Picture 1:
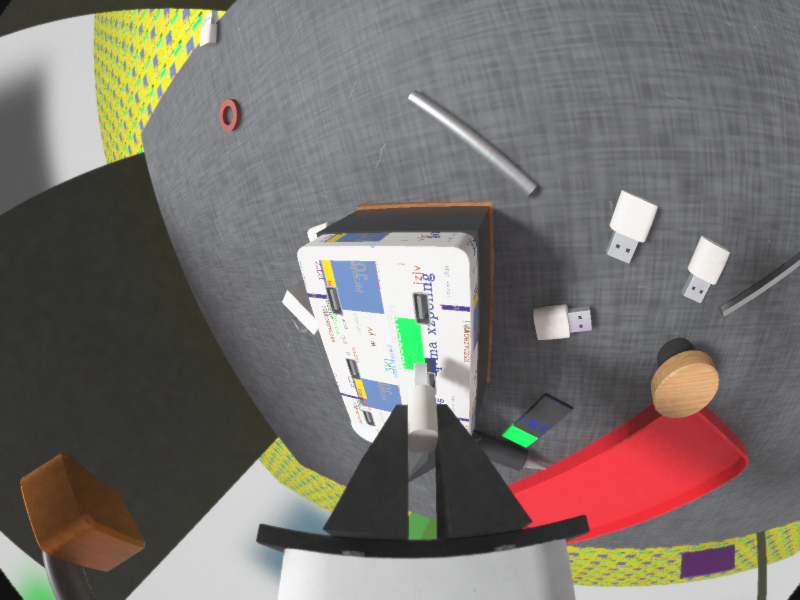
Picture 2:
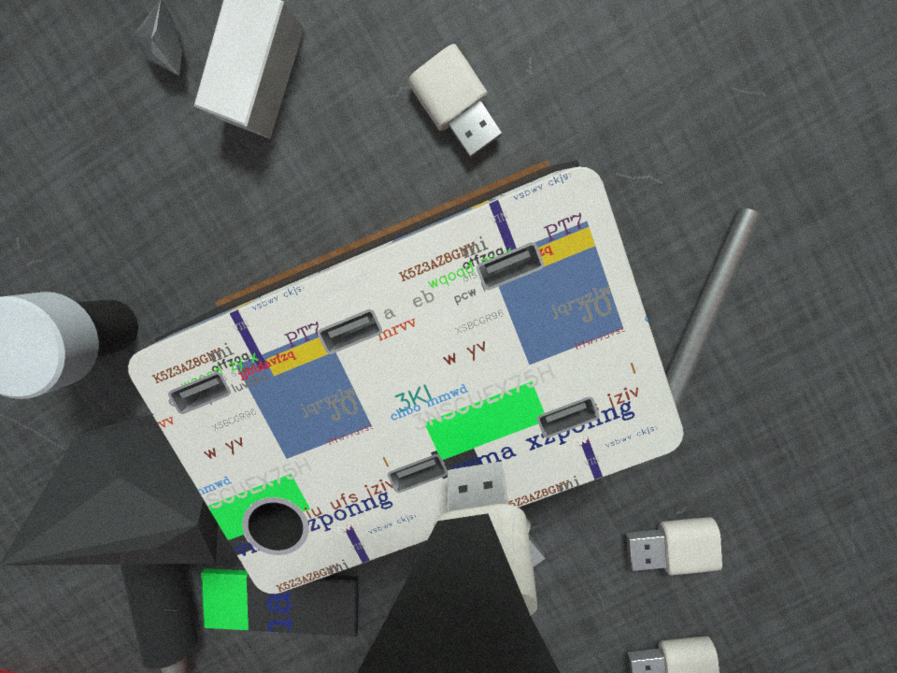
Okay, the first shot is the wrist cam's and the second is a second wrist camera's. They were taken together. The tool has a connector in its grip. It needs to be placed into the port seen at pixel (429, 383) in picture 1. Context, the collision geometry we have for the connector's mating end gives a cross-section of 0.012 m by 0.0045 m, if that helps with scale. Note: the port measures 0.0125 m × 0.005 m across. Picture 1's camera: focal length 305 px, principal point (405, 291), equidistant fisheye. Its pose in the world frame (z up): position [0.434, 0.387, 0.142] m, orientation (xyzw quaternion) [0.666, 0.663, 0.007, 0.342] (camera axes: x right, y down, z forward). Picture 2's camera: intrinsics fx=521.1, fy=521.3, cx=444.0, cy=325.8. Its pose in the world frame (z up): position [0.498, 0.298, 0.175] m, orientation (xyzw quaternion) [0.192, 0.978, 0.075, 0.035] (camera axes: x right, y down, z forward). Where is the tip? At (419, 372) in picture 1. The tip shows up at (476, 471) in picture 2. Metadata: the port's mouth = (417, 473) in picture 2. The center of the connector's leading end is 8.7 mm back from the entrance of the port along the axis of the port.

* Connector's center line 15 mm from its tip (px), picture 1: (421, 405)
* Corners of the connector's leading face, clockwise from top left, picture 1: (414, 362), (426, 362), (425, 382), (413, 382)
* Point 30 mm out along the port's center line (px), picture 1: (405, 438)
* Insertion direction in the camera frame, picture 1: [0.35, -0.47, 0.81]
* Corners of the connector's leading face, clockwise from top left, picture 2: (447, 469), (501, 460), (505, 473), (452, 482)
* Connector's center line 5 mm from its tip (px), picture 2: (477, 490)
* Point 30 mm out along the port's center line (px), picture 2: (409, 560)
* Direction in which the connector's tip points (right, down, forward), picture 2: [0.00, -0.58, 0.81]
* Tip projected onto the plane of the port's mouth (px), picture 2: (474, 452)
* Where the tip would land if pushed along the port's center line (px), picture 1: (426, 358)
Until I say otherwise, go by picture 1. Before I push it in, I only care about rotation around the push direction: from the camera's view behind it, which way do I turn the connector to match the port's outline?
Counterclockwise
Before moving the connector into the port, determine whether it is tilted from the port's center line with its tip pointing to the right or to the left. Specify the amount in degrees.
21 degrees left
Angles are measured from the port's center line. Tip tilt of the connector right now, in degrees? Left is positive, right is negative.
+21°
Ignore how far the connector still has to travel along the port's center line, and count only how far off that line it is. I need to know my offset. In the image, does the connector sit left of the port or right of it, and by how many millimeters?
Left of it, 5.4 mm
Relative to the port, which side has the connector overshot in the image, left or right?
Left
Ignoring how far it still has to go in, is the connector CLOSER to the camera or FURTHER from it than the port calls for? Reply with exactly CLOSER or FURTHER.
CLOSER
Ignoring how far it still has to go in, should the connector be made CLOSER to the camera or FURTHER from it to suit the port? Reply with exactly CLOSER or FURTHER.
FURTHER
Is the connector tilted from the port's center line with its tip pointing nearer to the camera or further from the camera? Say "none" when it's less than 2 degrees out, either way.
none
